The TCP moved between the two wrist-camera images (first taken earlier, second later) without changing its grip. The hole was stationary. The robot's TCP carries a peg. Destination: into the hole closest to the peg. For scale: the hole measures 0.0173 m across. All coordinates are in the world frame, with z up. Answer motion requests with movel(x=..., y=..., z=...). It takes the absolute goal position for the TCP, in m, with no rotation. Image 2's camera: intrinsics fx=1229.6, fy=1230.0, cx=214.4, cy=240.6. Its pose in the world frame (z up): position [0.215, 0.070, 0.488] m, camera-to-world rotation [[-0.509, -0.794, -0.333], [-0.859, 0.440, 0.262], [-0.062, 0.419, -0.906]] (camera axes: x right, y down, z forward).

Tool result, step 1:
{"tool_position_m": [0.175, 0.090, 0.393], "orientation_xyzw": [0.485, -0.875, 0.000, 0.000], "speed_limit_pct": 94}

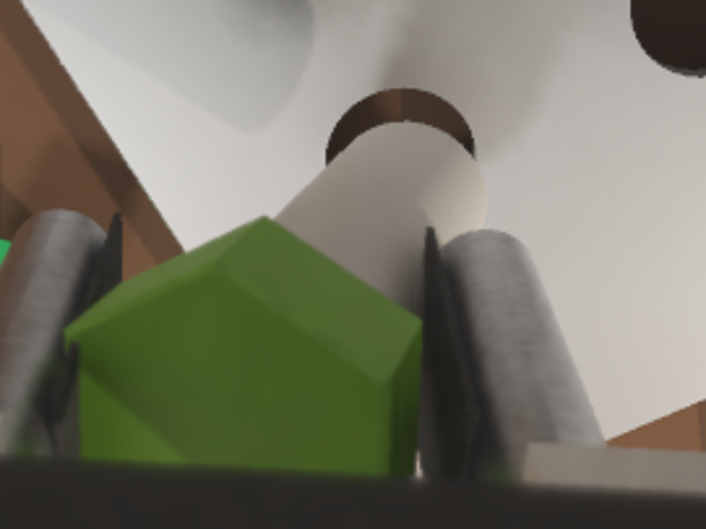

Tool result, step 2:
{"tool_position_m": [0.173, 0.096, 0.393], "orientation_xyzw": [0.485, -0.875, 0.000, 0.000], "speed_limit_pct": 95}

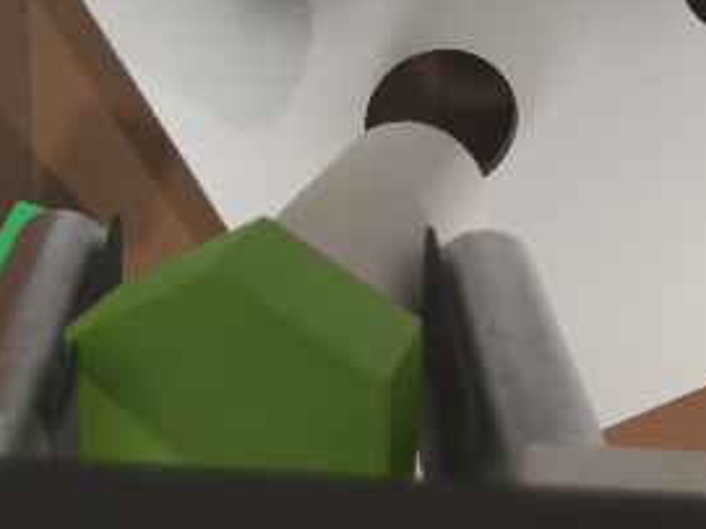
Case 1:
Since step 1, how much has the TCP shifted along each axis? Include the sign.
[-0.002, 0.006, 0.000]

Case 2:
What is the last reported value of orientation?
[0.485, -0.875, 0.000, 0.000]

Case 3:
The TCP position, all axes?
[0.173, 0.096, 0.393]
